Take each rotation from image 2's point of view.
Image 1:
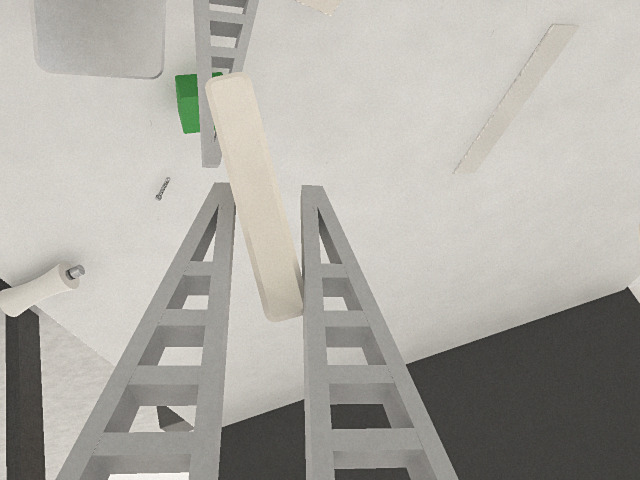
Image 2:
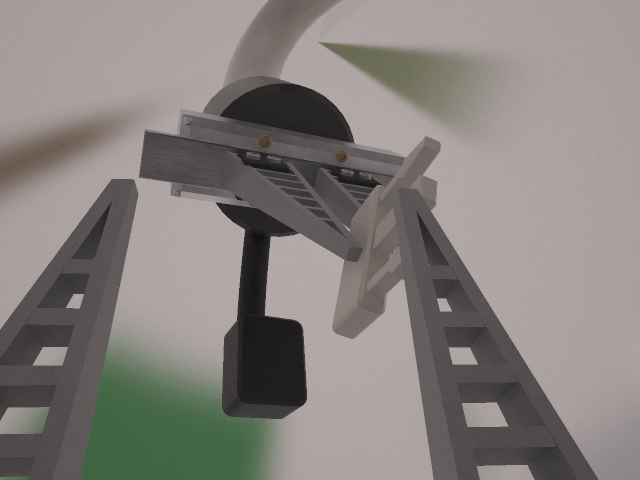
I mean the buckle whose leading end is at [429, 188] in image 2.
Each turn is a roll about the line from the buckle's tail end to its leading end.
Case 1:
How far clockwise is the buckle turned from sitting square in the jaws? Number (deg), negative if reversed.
16
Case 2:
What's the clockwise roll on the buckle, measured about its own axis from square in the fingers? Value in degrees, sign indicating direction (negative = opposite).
16
